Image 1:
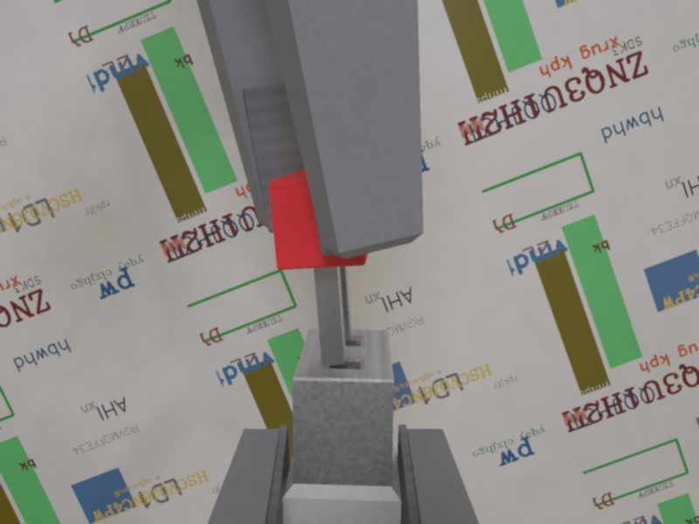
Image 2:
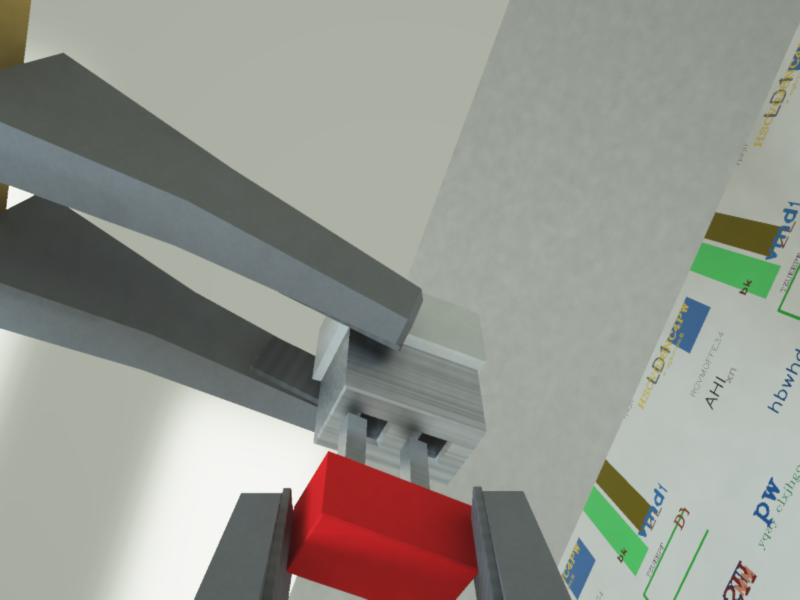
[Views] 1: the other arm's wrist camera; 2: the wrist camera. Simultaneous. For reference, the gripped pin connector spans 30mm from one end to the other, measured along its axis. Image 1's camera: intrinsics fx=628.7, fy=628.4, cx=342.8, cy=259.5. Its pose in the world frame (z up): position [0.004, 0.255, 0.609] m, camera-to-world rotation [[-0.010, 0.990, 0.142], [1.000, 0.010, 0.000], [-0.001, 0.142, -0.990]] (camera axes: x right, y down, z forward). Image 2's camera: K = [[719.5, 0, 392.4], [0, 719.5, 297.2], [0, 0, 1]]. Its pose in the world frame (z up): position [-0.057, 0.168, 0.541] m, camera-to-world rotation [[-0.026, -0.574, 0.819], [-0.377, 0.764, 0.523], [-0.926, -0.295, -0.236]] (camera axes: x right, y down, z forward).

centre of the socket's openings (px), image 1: (346, 350)
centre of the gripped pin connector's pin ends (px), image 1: (337, 348)
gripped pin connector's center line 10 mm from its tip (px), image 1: (333, 291)
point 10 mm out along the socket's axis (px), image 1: (346, 295)
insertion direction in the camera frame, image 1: [-0.01, 0.99, 0.17]
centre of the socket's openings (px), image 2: (399, 439)
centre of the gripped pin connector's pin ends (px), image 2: (383, 435)
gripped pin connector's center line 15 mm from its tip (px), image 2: (383, 496)
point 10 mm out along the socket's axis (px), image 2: (399, 481)
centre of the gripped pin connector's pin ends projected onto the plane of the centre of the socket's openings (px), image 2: (383, 428)
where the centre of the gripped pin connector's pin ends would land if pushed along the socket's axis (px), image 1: (337, 357)

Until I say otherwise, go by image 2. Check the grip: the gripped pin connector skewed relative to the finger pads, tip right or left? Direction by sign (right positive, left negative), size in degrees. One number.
1

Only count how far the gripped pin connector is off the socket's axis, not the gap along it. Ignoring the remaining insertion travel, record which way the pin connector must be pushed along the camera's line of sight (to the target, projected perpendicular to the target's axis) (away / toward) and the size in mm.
Away, 2.7 mm

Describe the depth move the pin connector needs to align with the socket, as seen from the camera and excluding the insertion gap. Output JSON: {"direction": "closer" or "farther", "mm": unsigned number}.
{"direction": "farther", "mm": 2.7}

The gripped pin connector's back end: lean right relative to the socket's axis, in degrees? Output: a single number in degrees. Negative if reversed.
0

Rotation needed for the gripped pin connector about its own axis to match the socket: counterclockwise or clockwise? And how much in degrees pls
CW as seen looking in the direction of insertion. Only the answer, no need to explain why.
3 deg counterclockwise

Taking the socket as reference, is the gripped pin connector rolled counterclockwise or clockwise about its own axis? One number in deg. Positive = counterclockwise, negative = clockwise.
-3

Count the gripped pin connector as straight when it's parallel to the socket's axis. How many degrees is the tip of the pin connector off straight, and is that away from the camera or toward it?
5°, away from the camera

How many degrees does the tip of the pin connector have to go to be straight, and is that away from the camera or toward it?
5°, toward the camera

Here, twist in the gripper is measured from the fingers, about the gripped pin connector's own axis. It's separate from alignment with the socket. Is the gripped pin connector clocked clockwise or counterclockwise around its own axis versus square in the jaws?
clockwise
